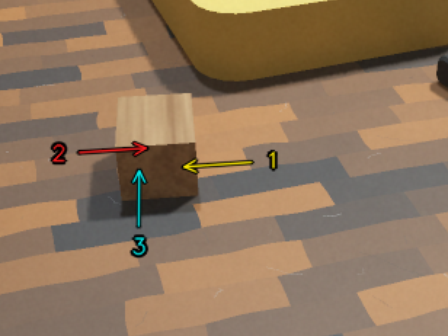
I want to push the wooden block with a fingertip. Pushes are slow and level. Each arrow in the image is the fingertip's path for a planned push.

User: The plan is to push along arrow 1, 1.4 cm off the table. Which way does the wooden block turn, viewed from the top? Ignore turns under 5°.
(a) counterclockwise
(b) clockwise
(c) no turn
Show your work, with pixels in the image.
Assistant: The push goes from [251, 162] to [184, 166].
In the image, it goes mostly left.
The center of mass is at [157, 145].
The push's line passes below the center of mass.
Pushing left, below the center of mass, turns it clockwise.
Answer: b
